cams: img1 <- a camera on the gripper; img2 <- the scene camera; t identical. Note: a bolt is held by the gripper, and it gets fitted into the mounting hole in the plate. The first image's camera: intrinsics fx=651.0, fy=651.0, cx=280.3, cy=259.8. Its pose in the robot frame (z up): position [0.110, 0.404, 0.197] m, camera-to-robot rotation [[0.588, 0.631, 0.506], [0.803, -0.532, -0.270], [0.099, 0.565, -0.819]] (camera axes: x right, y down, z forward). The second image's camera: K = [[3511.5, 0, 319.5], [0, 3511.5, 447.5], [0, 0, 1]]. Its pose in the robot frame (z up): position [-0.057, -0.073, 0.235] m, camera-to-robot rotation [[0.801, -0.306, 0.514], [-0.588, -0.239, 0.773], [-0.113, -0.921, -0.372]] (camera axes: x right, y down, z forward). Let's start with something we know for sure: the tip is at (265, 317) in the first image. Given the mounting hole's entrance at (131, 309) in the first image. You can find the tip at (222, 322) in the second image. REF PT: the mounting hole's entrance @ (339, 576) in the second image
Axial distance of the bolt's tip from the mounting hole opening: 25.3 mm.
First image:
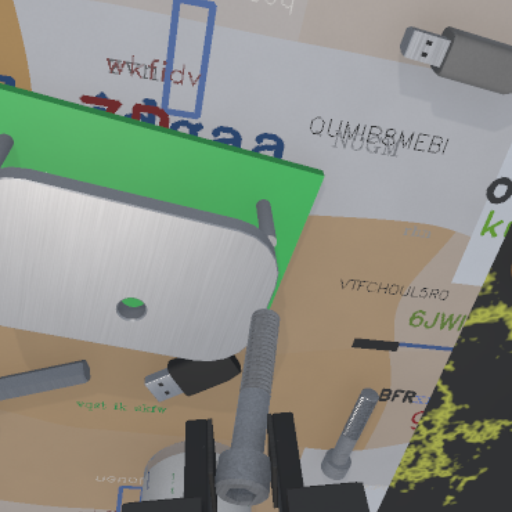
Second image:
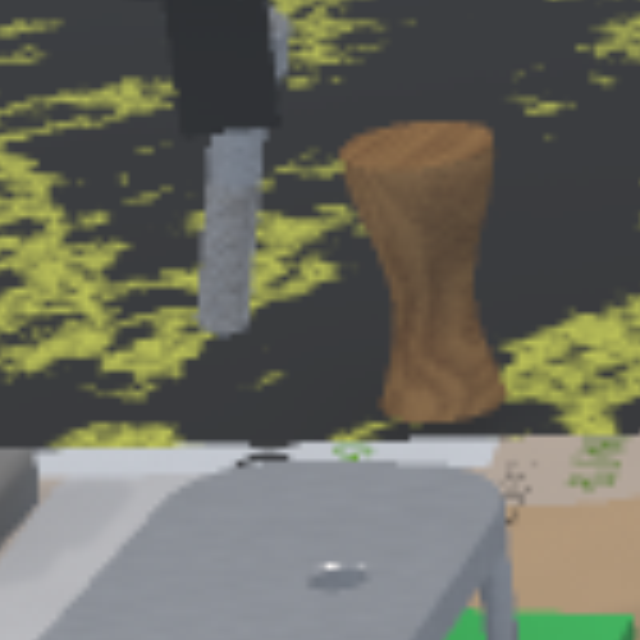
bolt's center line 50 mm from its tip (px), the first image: (241, 493)
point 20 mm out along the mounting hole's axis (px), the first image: (125, 353)
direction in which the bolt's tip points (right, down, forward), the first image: [0.09, -0.71, 0.69]
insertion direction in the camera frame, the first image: [-0.10, -0.56, 0.82]
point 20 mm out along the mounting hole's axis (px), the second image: (323, 445)
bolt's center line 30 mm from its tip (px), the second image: (236, 144)
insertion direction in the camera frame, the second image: [0.11, 0.92, 0.37]
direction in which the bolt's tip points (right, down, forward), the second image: [-0.09, 0.84, 0.54]
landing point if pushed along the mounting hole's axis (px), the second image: (242, 478)
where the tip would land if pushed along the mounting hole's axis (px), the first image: (259, 264)

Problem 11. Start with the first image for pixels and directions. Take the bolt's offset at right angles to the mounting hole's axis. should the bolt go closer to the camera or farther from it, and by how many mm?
farther from the camera, 18 mm

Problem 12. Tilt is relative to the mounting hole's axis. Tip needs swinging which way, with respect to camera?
Away from the camera.

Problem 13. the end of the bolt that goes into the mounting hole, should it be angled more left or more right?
left

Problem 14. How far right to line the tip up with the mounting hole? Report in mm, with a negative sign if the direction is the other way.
-39

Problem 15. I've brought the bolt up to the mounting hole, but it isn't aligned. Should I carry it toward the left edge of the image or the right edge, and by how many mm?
The left edge, 39 mm
